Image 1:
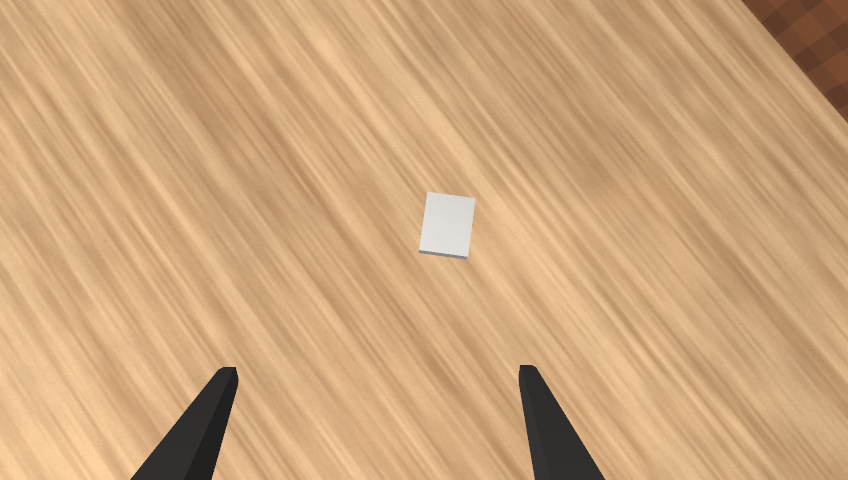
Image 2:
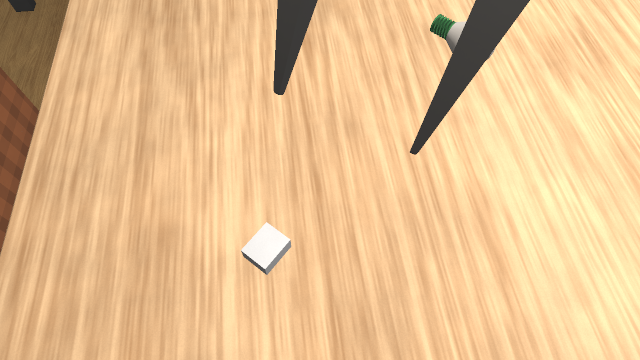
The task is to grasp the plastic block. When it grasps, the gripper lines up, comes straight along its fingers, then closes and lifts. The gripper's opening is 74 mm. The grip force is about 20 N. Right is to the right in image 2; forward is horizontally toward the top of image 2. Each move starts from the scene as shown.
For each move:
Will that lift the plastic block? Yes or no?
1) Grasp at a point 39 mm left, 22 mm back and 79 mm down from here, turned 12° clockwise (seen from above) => No
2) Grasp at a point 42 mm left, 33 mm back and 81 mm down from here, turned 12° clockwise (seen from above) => No
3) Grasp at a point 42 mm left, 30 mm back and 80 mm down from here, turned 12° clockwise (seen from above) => No
